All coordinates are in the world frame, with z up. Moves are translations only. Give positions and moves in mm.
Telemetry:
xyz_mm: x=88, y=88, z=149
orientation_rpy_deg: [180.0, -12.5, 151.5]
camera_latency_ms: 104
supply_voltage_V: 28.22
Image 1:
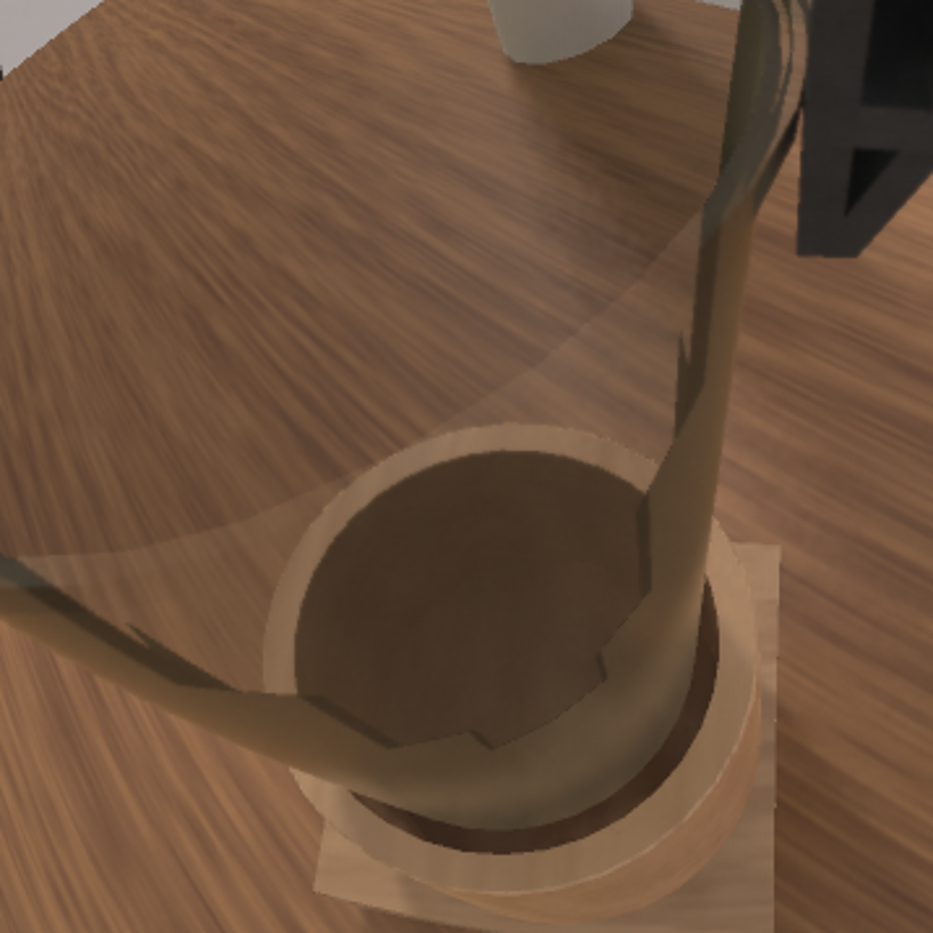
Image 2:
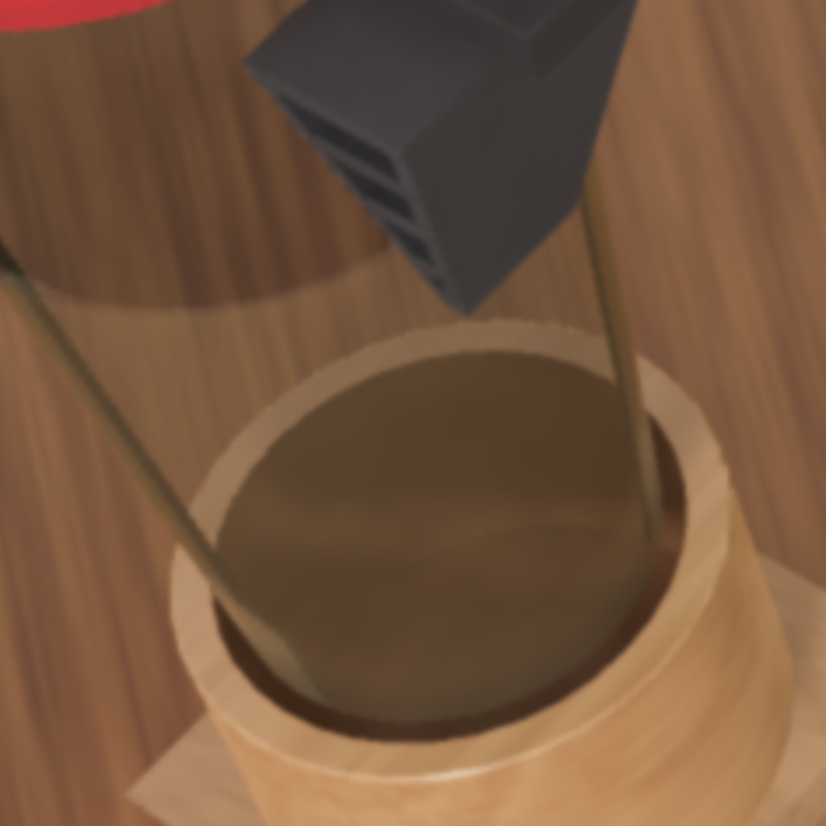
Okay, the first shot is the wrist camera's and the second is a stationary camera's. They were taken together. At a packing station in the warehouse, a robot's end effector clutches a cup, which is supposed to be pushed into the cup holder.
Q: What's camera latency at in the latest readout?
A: 104 ms
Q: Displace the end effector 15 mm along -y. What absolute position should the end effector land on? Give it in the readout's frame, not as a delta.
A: x=88, y=73, z=149
